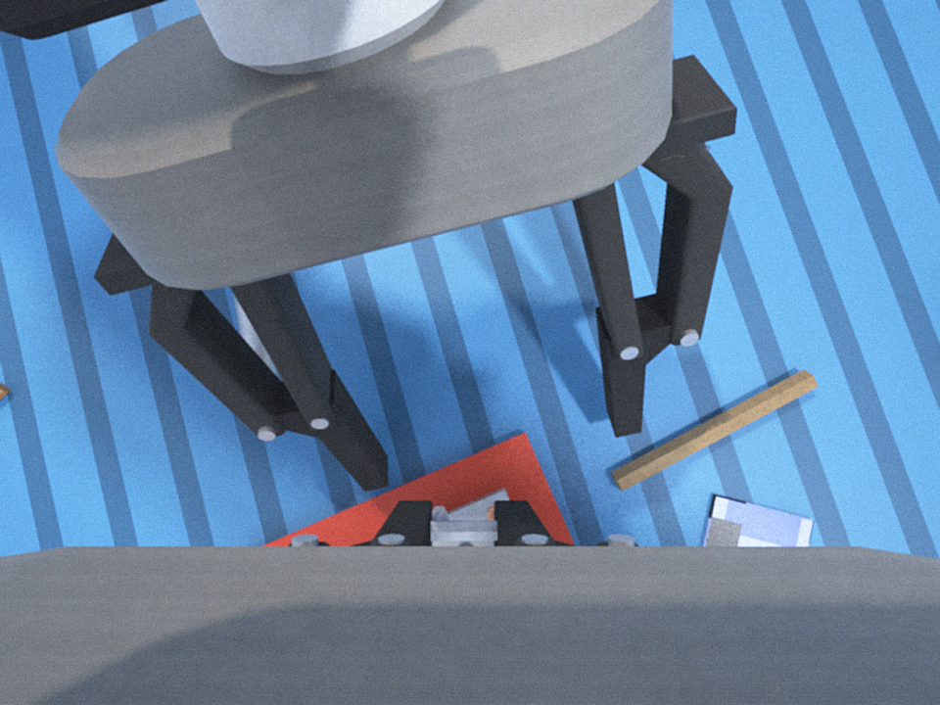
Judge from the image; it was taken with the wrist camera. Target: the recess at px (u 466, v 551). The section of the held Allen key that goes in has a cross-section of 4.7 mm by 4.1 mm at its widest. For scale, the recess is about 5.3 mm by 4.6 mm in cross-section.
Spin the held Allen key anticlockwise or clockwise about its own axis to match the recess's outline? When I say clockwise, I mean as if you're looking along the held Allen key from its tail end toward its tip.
Anticlockwise
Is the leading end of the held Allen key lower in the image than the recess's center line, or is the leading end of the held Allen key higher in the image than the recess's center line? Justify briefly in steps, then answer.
Tip at [439, 513], recess at [466, 551]
Gap along the axis ≈ 22.1 mm
Pushed straight in, it lands at [445, 503]
Its miss has a component of 48.2 px toward the top of the picture
Scale that way ≈ 3.33 px/mm
Offset = 48.2 / 3.33 = 14.5 mm
So: Higher
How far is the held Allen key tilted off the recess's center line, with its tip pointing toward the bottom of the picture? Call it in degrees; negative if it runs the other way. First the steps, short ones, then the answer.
Tip at [439, 513]
30 mm back along its center line: [441, 527]
If it were straight, that would be at [428, 533]
The difference has a component of 5.4 px toward the top of the picture
At about 4.5 px/mm, that's 5.4 / 4.5 = 1.2 mm
Its tail end leans asin(1.2 / 30) = 2° that way, so its tip points toward the bottom of the picture
So: +2
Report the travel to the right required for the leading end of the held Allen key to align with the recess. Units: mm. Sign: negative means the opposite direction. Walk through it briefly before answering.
Tip at [439, 513], recess at [466, 551]
Gap along the axis ≈ 22.1 mm
Pushed straight in, it lands at [445, 503]
Its miss has a component of 21.6 px to the left
Scale that way ≈ 3.25 px/mm
Offset = 21.6 / 3.25 = 6.6 mm
So: +6.6
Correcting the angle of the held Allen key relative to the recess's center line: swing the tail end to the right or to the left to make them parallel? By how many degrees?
Left, 5°
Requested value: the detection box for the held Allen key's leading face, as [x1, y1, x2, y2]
[431, 506, 447, 521]
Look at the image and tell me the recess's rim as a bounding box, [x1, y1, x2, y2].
[458, 543, 474, 559]
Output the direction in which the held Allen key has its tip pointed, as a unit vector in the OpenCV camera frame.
[-0.05, 0.15, 0.99]
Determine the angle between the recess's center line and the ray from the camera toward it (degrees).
12°
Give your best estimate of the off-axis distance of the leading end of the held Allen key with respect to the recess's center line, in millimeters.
15.9 mm
